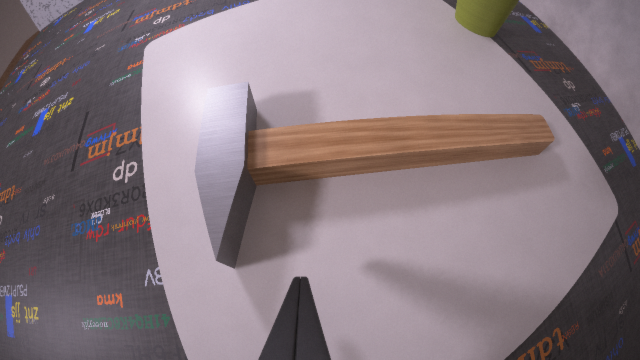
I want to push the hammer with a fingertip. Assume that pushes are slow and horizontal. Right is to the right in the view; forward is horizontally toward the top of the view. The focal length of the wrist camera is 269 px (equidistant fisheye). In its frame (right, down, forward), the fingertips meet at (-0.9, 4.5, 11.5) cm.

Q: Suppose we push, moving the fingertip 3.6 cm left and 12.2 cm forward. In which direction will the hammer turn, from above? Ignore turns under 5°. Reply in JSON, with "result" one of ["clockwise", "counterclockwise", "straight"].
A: {"result": "straight"}
